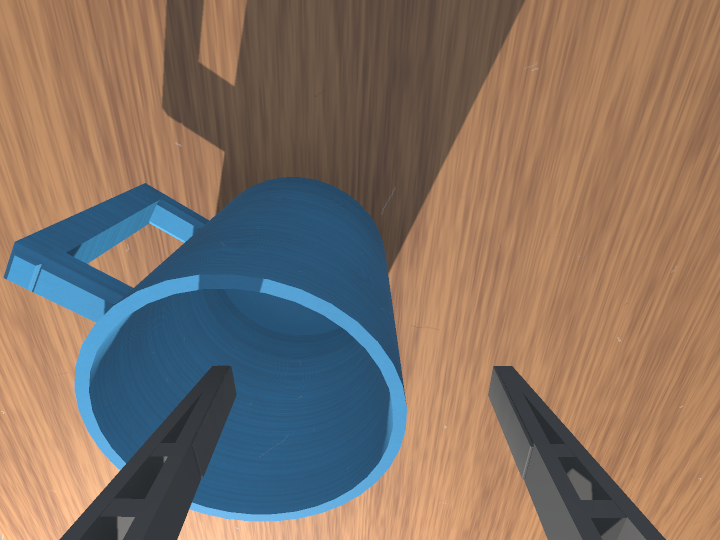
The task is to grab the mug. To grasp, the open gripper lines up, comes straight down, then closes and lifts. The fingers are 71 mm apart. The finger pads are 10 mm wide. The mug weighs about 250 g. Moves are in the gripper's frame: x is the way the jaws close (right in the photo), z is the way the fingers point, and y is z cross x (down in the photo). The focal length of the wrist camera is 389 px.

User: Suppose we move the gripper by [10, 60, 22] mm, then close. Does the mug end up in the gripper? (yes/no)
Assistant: no
